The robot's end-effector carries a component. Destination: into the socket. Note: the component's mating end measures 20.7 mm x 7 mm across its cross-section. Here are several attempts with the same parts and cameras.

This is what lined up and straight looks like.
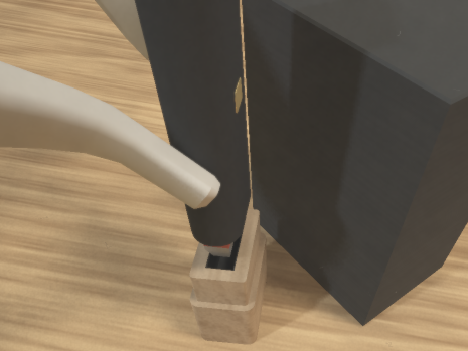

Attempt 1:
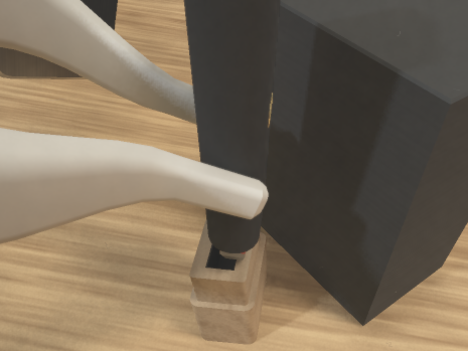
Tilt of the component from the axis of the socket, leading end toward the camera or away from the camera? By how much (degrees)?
4 degrees away
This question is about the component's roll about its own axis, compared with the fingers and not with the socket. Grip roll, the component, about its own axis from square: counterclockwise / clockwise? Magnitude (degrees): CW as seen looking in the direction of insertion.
15 degrees clockwise
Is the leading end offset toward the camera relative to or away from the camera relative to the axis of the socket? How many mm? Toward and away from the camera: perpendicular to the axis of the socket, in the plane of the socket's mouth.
0.7 mm toward
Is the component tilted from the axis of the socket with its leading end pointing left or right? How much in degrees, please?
4 degrees left
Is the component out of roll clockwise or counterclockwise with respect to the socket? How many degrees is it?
2 degrees counterclockwise
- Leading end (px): [237, 240]
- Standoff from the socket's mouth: 0.8 mm

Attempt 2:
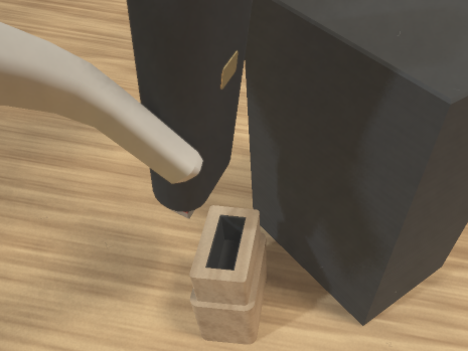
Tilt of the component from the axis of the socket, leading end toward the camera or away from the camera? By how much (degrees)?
14 degrees away
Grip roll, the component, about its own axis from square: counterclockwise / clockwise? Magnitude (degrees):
14 degrees clockwise
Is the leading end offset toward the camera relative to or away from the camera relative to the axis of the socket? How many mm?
8.2 mm away
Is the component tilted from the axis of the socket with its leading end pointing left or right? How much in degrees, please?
8 degrees left
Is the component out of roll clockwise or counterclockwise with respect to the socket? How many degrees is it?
14 degrees clockwise
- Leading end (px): [193, 196]
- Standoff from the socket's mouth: 11.7 mm
